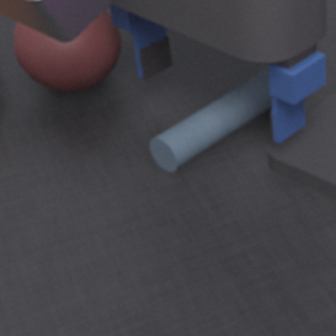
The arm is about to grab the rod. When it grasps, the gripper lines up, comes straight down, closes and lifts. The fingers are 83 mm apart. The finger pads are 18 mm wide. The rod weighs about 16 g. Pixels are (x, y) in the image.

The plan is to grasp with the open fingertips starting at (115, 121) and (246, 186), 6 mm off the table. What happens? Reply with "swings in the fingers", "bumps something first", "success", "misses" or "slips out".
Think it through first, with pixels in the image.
Way in: clear.
The fingers overlap it by 12 mm from their tips.
Width at the pads: 17 mm
Once gripped, the pads press on it head-on.
Weight: about 16 g
Center of mass: (221, 118), 30 mm horizontally from the middle of where it's gripped
The pads can hold that.
Answer: success
